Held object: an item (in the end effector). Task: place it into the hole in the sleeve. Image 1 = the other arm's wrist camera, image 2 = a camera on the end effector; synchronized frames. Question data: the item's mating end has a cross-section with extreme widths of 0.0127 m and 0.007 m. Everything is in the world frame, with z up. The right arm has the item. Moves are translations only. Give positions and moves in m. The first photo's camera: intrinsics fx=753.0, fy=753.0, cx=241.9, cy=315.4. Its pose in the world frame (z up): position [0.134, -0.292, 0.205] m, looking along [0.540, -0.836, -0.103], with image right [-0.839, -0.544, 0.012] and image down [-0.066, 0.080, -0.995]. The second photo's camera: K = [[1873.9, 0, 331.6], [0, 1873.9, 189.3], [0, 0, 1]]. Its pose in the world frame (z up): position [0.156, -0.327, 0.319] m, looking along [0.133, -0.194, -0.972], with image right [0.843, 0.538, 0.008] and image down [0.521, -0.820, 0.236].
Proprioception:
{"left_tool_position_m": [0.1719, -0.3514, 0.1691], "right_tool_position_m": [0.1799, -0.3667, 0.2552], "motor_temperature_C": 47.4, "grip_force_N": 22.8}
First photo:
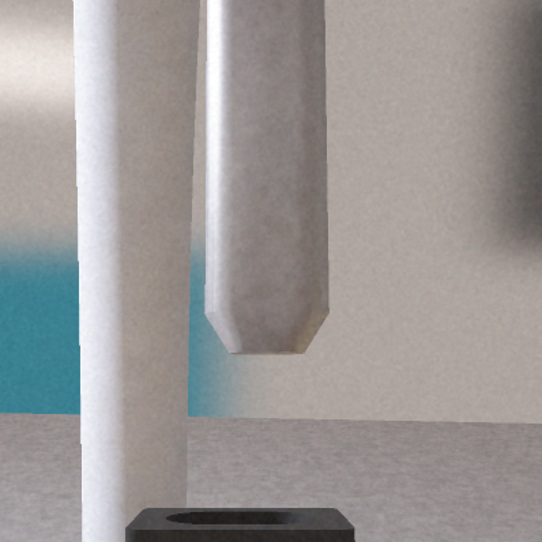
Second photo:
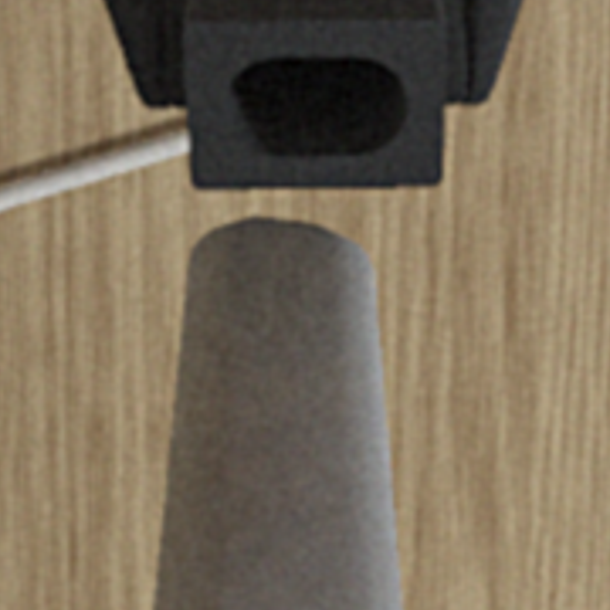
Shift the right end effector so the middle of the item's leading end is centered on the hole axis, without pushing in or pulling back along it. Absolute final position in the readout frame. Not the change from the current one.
[0.1803, -0.3624, 0.2559]

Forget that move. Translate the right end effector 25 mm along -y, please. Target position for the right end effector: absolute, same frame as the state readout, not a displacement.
[0.1799, -0.3917, 0.2552]
